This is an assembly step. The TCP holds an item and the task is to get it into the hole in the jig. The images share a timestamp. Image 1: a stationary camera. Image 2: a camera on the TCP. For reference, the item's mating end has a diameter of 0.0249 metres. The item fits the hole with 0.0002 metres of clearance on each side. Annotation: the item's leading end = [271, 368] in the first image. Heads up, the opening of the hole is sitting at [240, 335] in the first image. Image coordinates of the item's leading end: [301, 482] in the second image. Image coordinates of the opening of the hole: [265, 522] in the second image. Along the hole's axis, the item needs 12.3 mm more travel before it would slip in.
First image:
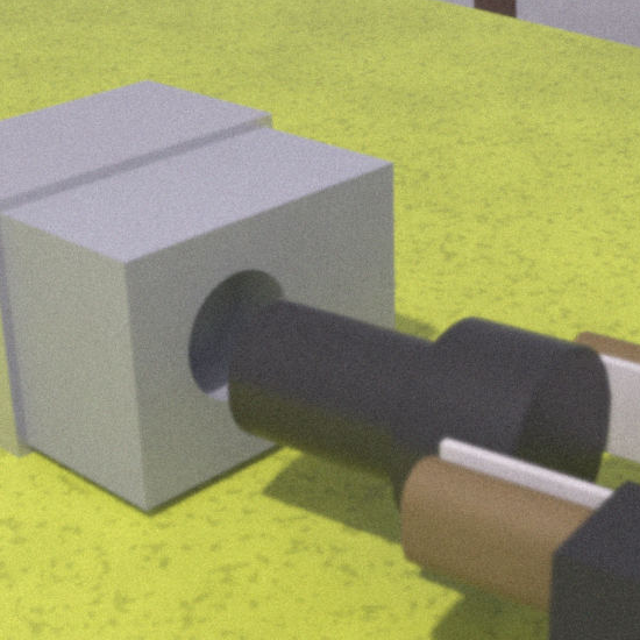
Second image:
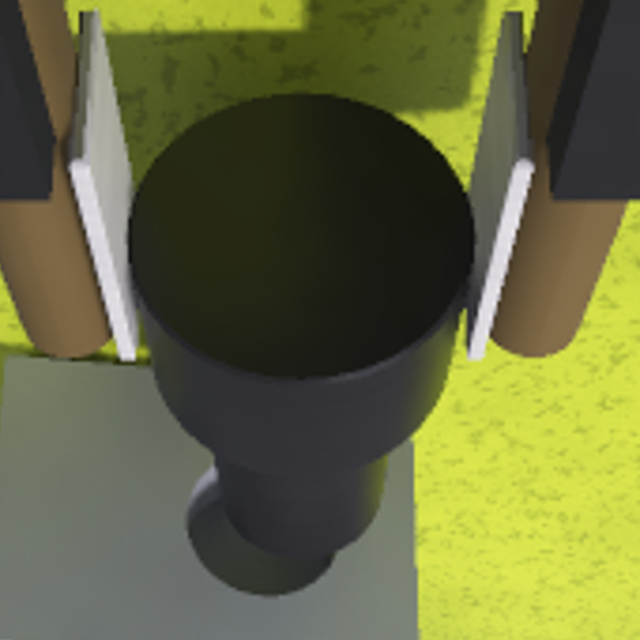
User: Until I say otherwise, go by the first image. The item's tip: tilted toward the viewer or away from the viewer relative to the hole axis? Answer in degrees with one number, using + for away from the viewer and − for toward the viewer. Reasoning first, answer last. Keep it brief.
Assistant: If it were straight, the item would be seen about 49° from end-on
It's seen about 56° from end-on
Its back end leans 56 - 49 = 7° away from the viewer, so its tip points toward the viewer
Answer: -7

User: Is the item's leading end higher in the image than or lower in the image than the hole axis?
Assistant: lower

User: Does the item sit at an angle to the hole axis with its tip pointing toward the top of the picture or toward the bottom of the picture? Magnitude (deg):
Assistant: down, 5 degrees

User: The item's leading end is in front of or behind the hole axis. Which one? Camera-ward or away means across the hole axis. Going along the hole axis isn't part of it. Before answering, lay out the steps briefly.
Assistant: The first image: tip at [271, 368], hole at [240, 335]
The second image: tip at [301, 482], hole at [265, 522]
Let g be the gap along the axis, d the offset away from the first image's camera, and s the offset downward in the first image
s ≈ 3.2 mm
In the first image it looks 7.4 mm out along the axis: 0.73 g + 0.68 d - 0.01 s = 7.4
In the second image it looks 3.4 mm across the axis (right is positive): -0.94 d + 0.35 s = 3.4
Solving: g = 12.4 mm, d = -2.4 mm
Answer: in front

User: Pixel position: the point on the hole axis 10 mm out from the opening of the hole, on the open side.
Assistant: [277, 351]

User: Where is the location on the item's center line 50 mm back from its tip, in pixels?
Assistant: [520, 445]

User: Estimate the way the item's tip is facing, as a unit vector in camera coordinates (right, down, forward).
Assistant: [-0.81, -0.22, 0.54]

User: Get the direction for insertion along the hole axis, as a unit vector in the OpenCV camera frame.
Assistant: [-0.71, -0.27, 0.66]

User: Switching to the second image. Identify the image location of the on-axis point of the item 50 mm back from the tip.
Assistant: [301, 273]

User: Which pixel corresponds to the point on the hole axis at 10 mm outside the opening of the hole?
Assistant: [273, 495]

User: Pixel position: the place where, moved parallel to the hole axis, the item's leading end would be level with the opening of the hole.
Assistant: [288, 517]

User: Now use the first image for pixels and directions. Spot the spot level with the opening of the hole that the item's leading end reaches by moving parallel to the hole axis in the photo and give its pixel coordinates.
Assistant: [225, 348]
